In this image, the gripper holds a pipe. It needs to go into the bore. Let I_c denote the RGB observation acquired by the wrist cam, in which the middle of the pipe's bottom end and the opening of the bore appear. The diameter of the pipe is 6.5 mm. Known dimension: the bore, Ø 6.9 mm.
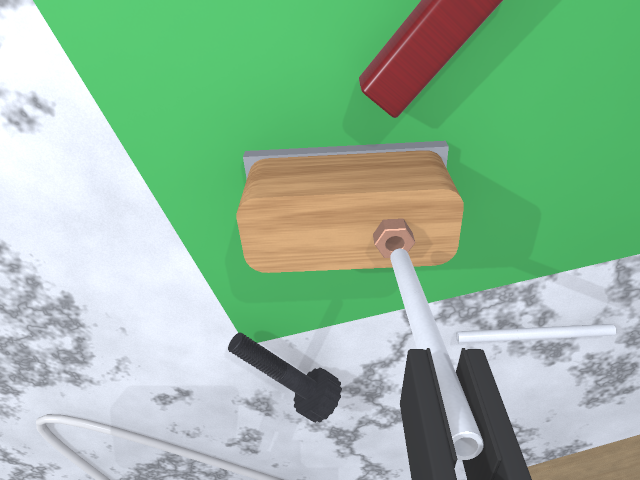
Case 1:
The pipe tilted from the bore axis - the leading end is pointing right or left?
left
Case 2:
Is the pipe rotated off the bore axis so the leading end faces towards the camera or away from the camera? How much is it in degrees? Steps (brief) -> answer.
Leading end at (399, 257)
50 mm back along its center line: (426, 335)
If it were straight, that would be at (425, 371)
The difference has a component of 31.0 px towards the camera
At about 2.61 px/mm, that's 31.0 / 2.61 = 11.9 mm
Its back end leans asin(11.9 / 50) = 14° that way, so its leading end points away from the camera
So: 14° away
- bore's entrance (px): (395, 244)
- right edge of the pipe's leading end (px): (408, 255)
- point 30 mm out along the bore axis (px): (407, 299)
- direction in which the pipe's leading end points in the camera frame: [0.02, -0.36, 0.93]
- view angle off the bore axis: 36°
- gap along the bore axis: 7.6 mm
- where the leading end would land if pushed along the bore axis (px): (396, 244)
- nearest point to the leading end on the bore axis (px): (397, 256)
